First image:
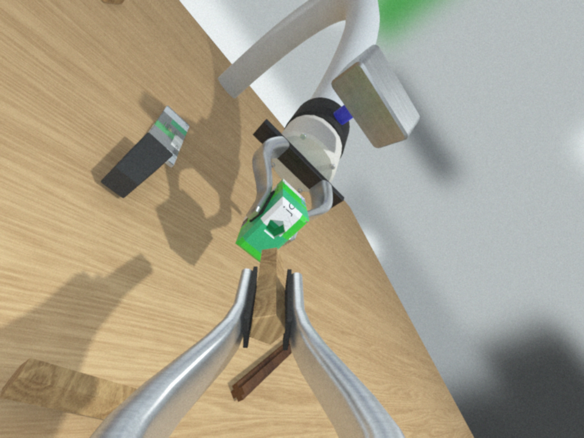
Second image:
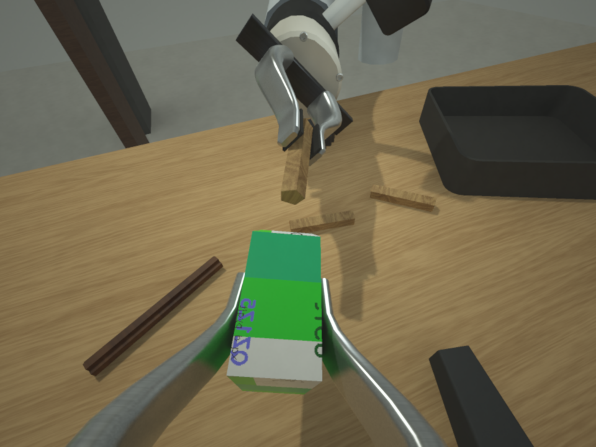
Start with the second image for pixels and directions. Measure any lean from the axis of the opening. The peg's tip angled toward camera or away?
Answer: away

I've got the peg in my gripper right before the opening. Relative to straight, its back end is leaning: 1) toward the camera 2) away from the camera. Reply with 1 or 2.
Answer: 1

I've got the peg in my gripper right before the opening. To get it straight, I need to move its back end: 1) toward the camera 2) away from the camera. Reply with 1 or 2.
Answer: 2

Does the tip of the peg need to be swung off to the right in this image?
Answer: Yes.

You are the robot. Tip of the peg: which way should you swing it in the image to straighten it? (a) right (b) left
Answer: a

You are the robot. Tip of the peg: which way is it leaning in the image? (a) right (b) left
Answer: b

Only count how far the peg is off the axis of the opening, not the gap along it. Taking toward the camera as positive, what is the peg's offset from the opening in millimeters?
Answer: -1.6 mm

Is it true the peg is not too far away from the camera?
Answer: No
